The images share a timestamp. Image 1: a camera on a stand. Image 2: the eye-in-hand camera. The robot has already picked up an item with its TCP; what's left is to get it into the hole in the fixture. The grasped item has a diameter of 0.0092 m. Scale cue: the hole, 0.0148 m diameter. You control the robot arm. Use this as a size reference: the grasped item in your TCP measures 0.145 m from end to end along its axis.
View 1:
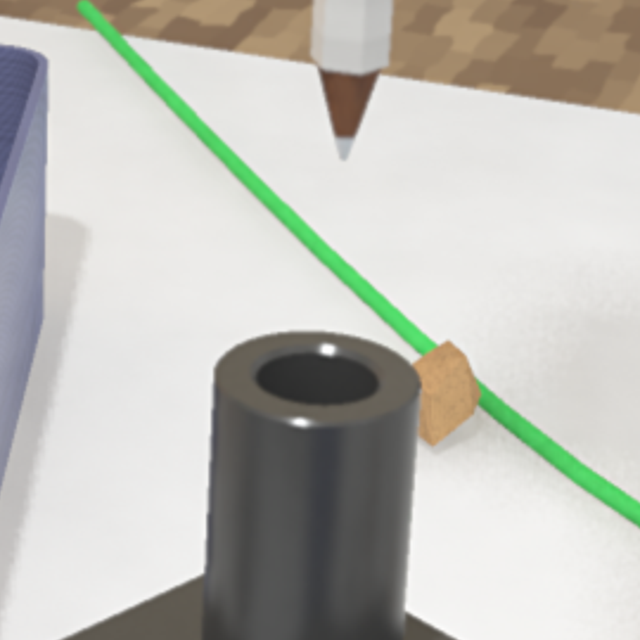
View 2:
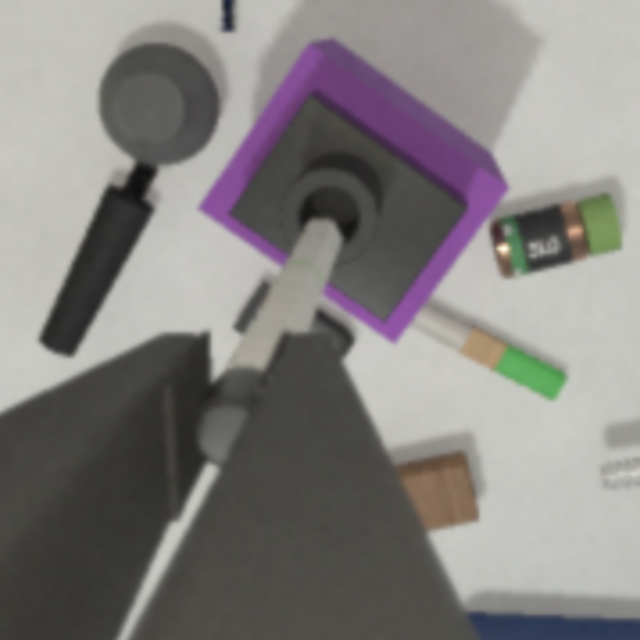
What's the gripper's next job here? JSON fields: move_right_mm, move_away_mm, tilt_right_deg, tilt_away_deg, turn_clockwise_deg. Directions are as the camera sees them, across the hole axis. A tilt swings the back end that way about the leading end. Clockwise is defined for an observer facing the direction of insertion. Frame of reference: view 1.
{"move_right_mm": -1.5, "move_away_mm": -1.6, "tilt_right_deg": 0, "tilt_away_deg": 0, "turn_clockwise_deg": 0}

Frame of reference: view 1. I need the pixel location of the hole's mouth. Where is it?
[317, 374]

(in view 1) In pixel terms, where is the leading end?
[343, 159]

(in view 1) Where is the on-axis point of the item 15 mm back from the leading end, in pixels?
[350, 37]

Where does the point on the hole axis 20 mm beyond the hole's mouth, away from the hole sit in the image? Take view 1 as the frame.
[326, 219]

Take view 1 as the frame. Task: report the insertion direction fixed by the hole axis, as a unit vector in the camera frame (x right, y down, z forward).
[-0.05, 0.94, 0.33]

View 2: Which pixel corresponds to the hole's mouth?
[329, 218]

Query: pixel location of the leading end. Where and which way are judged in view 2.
[325, 228]

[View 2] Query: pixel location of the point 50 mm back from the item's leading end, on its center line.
[305, 272]

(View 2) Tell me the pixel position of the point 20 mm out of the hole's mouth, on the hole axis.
[322, 231]

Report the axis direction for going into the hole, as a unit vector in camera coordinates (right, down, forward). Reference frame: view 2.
[0.00, -0.26, 0.97]

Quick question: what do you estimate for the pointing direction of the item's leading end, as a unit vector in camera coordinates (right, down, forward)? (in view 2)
[0.00, -0.26, 0.97]

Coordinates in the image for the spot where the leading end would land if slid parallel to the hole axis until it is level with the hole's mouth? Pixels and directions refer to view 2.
[334, 210]

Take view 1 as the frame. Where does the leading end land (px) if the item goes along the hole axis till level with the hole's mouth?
[330, 369]
